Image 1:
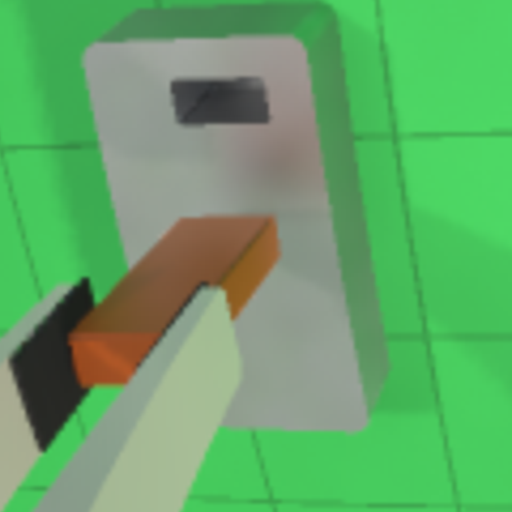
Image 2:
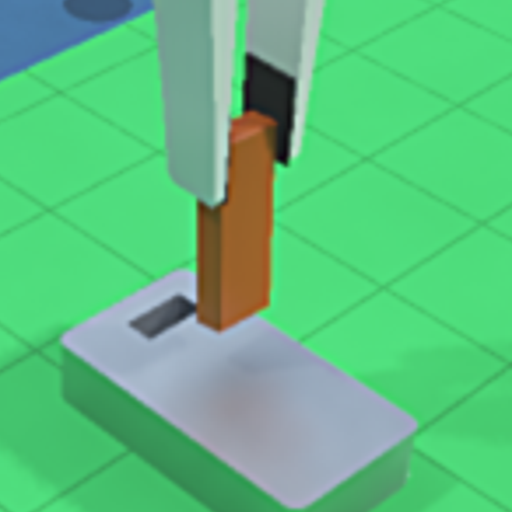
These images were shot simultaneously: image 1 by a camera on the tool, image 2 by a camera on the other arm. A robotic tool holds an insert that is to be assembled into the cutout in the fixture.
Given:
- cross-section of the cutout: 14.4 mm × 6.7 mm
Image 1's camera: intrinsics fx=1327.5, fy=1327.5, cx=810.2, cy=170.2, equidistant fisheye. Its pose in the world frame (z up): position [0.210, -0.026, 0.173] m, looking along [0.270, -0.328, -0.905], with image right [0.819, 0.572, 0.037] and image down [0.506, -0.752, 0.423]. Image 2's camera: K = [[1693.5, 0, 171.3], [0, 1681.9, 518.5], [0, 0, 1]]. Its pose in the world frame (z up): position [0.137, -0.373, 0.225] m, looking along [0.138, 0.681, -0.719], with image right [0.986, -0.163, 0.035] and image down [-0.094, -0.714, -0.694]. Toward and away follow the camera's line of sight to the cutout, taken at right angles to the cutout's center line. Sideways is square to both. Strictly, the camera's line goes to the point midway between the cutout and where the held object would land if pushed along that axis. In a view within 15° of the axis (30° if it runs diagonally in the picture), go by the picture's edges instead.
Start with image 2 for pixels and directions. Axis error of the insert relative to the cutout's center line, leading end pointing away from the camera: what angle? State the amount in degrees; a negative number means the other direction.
-7
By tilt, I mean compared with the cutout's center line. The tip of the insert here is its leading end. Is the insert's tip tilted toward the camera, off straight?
Yes.
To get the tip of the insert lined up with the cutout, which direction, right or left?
Left
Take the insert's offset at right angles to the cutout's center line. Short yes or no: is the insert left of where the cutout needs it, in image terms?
No
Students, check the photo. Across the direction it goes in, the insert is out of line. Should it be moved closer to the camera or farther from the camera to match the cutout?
Farther
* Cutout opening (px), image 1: [219, 101]
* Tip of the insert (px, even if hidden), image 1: [230, 237]
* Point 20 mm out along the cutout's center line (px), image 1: [163, 163]
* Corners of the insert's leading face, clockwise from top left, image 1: [184, 219], [272, 217], [277, 254], [190, 256]
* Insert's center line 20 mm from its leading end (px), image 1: [181, 295]
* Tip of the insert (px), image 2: [233, 315]
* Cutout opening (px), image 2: [164, 316]
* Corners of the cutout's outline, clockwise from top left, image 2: [126, 323], [179, 293], [203, 309], [149, 340]
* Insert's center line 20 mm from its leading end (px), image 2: [234, 221]
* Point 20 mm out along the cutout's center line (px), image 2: [168, 233]
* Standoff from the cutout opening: 8.9 mm
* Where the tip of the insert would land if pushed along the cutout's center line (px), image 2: [230, 351]
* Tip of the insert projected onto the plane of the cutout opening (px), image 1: [251, 207]
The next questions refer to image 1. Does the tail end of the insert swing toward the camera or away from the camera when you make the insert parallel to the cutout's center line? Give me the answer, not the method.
Away
